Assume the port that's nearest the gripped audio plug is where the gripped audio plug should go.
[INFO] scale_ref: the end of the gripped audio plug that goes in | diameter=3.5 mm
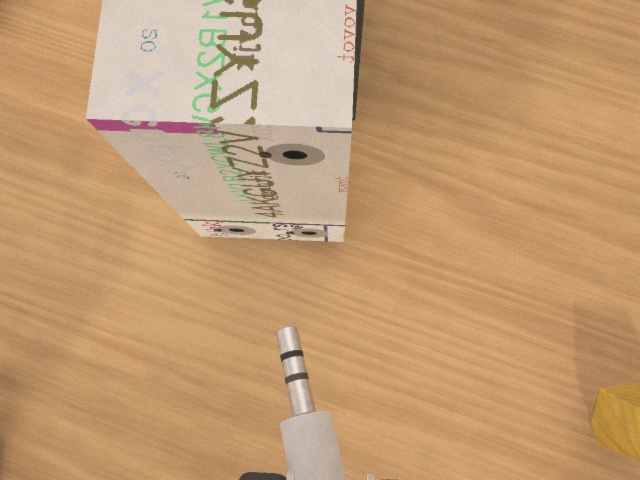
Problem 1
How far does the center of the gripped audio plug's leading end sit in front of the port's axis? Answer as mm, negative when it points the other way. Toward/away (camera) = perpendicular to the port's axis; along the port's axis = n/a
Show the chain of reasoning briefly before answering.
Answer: Tip at (285, 327), port at (294, 154)
Gap along the axis ≈ 28.0 mm
Pushed straight in, it lands at (295, 157)
Its miss has a component of 2.7 px away from the viewer
Scale that way ≈ 2.14 px/mm
Offset = 2.7 / 2.14 = 1.3 mm
=> -1.3

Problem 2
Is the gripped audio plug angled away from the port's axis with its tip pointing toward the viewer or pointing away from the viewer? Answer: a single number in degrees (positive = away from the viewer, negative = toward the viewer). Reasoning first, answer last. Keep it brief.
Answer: If it were straight, the gripped audio plug would be seen about 86° from end-on
It's seen about 72° from end-on
Its back end leans 86 - 72 = 14° toward the viewer, so its tip points away from the viewer
=> 14

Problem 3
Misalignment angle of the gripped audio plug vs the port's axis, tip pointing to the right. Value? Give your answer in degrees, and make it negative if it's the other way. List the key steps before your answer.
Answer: Tip at (285, 327)
20 mm back along its center line: (314, 461)
If it were straight, that would be at (277, 464)
The difference has a component of 35.2 px to the right
At about 6.93 px/mm, that's 35.2 / 6.93 = 5.1 mm
Its back end leans asin(5.1 / 20) = 15° that way, so its tip points to the left
=> -15
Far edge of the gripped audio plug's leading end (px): (286, 330)
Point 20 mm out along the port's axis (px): (287, 275)
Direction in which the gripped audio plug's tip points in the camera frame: [-0.22, -0.87, 0.43]
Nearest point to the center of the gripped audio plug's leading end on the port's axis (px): (284, 327)
